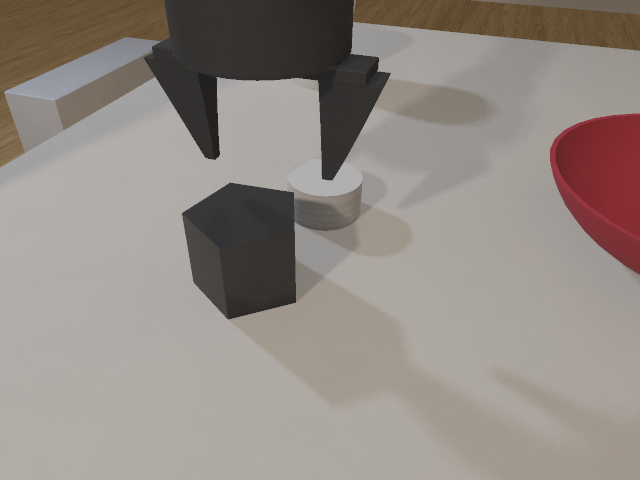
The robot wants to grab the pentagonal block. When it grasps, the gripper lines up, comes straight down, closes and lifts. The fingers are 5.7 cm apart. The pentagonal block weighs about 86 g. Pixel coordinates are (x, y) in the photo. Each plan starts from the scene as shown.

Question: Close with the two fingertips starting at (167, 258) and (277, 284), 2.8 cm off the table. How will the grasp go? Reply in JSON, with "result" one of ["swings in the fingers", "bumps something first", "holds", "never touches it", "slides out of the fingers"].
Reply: {"result": "slides out of the fingers"}

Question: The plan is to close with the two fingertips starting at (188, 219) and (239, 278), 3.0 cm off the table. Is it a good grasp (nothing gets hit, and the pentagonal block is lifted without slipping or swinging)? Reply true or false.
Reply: true

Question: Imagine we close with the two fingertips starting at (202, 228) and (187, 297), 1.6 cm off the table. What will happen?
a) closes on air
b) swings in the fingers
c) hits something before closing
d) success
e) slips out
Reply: e

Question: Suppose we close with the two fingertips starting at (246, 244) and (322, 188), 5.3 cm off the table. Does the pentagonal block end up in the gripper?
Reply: No.

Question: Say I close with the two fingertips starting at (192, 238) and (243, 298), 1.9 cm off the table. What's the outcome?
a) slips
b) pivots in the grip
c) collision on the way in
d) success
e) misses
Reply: d

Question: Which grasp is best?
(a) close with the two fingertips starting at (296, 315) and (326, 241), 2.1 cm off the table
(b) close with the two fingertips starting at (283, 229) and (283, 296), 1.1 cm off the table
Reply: (b)
